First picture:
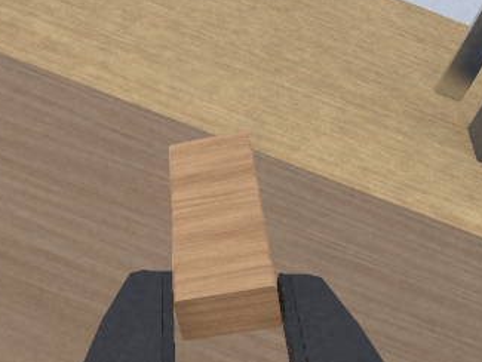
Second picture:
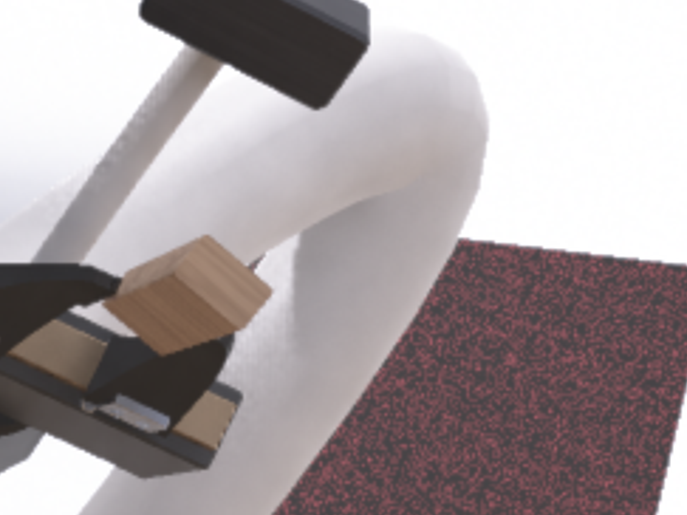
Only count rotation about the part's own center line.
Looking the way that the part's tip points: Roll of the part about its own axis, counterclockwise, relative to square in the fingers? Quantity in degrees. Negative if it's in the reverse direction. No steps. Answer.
14
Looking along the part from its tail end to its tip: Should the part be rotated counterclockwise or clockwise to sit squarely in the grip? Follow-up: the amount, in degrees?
Clockwise, 14°
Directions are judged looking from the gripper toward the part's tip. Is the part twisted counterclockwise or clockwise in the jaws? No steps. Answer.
Counterclockwise
